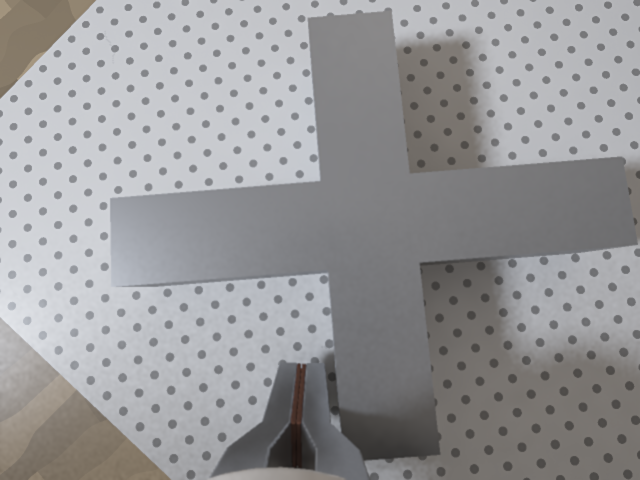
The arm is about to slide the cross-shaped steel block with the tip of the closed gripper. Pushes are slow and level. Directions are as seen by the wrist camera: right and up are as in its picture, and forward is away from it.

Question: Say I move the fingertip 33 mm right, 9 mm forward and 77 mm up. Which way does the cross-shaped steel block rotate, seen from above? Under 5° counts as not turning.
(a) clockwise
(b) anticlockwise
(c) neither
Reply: c
